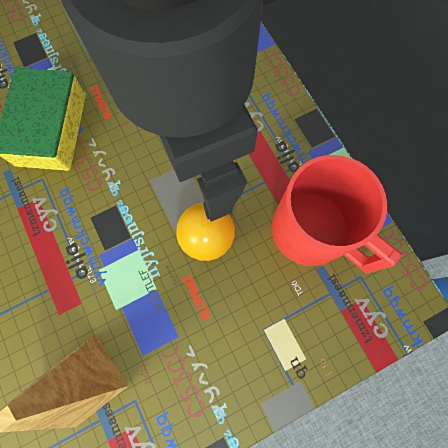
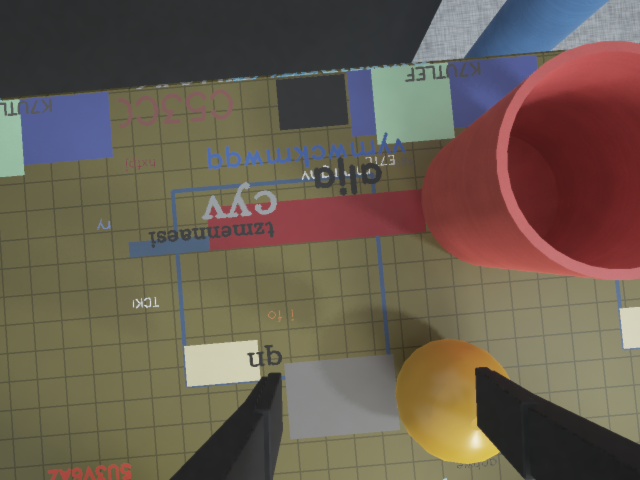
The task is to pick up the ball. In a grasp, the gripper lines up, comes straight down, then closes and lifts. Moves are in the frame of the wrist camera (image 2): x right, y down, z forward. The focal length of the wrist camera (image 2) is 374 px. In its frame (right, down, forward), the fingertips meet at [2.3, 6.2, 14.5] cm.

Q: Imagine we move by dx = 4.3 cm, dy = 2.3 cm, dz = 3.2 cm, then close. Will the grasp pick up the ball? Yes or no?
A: Yes

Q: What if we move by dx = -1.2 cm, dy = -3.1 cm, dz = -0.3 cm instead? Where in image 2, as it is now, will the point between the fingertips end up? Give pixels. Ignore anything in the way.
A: [348, 321]

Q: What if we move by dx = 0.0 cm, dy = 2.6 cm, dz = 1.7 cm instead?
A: [372, 442]

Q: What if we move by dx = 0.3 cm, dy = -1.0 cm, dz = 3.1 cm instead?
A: [374, 350]

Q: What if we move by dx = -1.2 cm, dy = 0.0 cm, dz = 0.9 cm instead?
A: [347, 390]

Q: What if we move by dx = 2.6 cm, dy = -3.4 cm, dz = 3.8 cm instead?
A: [419, 297]

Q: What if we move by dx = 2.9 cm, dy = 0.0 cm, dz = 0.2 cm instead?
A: [452, 397]

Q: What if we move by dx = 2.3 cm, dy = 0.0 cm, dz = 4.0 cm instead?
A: [412, 365]

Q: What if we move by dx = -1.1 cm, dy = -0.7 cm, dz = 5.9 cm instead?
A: [341, 340]
